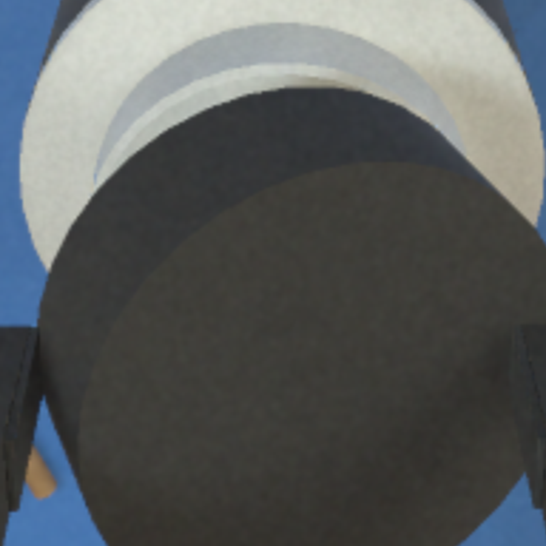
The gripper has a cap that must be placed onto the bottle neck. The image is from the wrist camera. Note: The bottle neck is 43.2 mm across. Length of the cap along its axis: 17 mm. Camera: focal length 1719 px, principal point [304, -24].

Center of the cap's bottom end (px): [273, 306]
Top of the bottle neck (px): [283, 247]
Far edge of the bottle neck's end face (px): [283, 406]
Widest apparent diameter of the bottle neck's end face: 380 px
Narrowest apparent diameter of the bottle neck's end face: 329 px
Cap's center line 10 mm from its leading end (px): [308, 359]
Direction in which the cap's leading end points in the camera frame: [-0.36, -0.34, 0.87]
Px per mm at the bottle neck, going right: 9.2
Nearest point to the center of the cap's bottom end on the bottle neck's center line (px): [283, 304]
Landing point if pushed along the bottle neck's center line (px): [273, 249]
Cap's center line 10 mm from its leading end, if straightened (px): [273, 363]
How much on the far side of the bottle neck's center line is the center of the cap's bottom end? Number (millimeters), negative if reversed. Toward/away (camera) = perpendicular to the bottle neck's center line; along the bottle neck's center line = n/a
0.3
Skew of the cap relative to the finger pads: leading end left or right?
Left
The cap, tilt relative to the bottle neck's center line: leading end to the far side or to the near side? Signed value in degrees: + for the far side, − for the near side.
0
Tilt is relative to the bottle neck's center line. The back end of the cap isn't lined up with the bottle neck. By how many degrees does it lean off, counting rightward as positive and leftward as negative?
+20°
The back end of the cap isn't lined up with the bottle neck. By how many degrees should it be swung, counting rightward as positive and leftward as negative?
-20°
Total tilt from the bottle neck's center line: 20°
